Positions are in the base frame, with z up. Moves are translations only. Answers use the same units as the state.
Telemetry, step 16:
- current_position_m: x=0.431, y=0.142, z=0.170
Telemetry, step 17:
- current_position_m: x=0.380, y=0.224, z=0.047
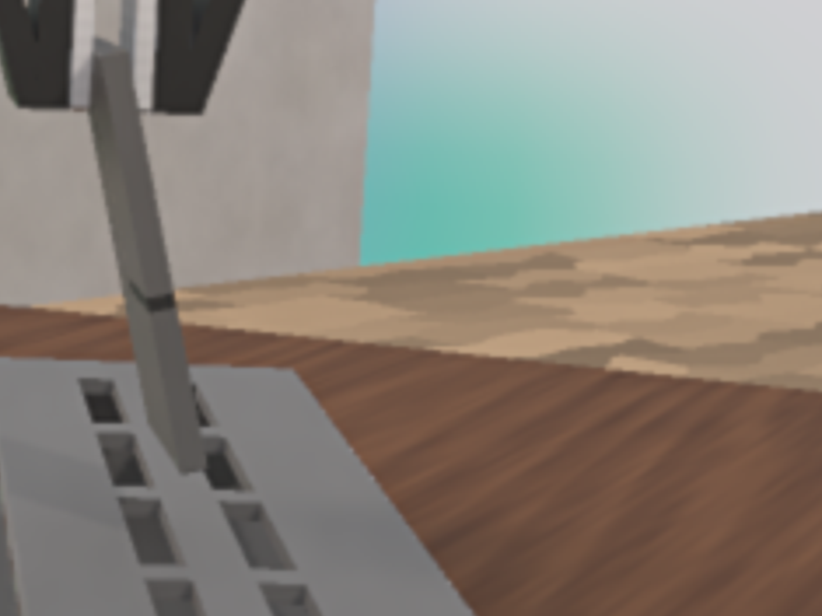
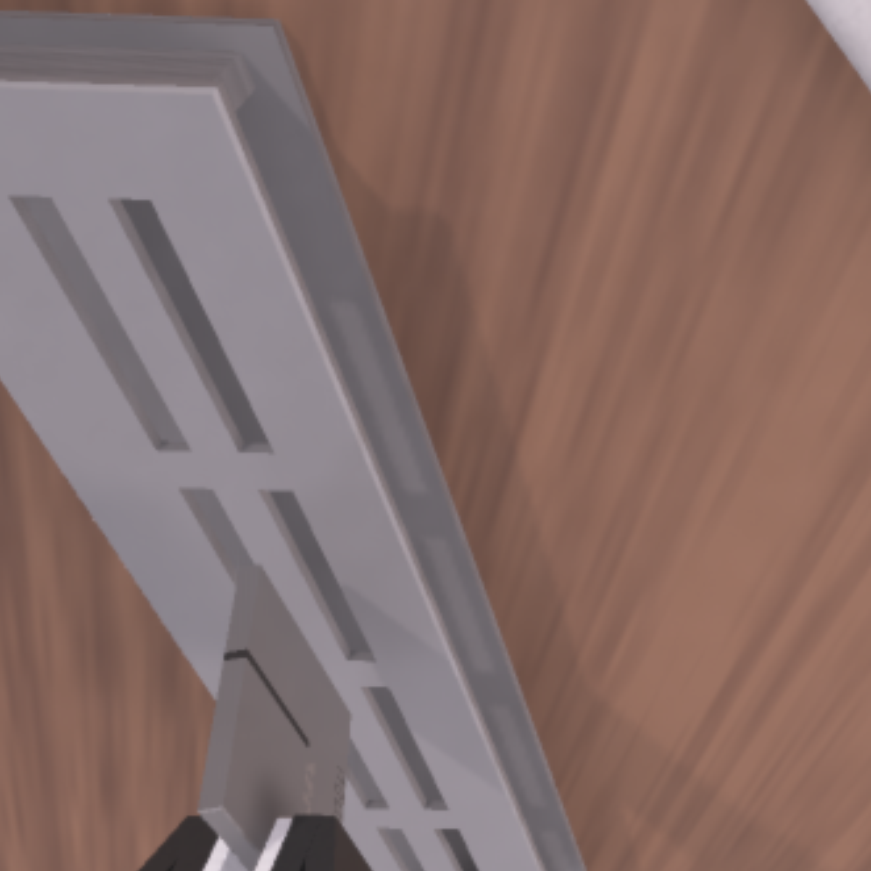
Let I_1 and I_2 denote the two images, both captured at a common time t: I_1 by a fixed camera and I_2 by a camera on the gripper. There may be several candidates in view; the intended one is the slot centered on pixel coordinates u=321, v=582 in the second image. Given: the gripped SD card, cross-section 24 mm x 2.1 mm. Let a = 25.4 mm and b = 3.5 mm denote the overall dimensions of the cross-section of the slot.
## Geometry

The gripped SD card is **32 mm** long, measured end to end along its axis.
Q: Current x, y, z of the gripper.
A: x=0.380, y=0.224, z=0.047

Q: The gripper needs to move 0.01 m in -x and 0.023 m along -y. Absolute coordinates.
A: x=0.370, y=0.201, z=0.047

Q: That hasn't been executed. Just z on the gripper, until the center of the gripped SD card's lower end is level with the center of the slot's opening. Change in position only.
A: x=0.000, y=0.000, z=-0.006

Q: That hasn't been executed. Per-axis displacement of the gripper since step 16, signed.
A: x=-0.051, y=0.082, z=-0.123
